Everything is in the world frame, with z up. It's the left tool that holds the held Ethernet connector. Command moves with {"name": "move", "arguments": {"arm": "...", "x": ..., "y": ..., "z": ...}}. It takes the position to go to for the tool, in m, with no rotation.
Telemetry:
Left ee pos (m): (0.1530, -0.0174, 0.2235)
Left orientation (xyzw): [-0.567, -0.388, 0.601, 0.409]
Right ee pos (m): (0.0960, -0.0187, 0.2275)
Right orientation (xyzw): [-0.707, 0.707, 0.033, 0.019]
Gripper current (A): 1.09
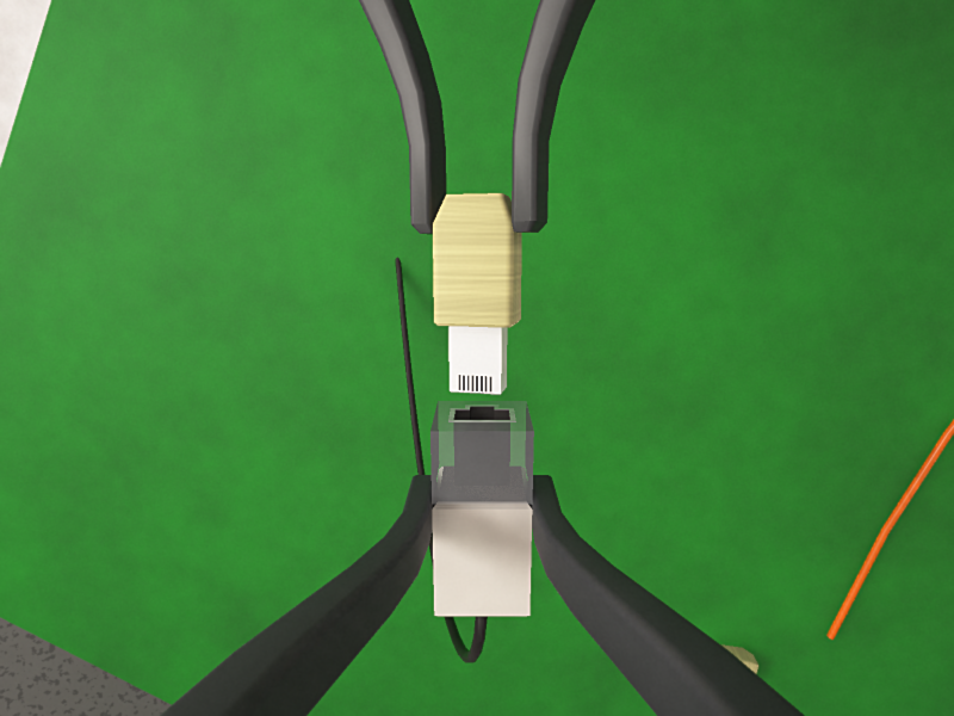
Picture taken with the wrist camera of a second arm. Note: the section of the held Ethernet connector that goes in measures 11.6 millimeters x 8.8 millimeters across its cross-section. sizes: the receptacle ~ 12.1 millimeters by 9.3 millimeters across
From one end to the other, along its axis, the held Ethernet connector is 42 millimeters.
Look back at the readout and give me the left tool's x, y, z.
(0.1530, -0.0174, 0.2235)
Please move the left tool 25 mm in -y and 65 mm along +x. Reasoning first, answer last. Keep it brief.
Now at (0.1530, -0.0174, 0.2235)
Move by (0.0650, -0.0250, 0.0000)
x: 0.1530 + 0.0650 = 0.2180
y: -0.0174 - 0.0250 = -0.0424
z: 0.2235 + 0.0000 = 0.2235
So: {"name": "move", "arguments": {"arm": "left", "x": 0.2180, "y": -0.0424, "z": 0.2235}}
